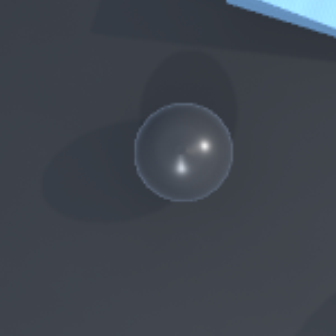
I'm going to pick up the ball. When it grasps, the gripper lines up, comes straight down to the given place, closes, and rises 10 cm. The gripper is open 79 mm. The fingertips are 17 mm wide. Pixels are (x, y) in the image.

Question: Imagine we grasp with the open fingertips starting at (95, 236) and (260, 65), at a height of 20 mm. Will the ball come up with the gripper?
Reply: Yes.
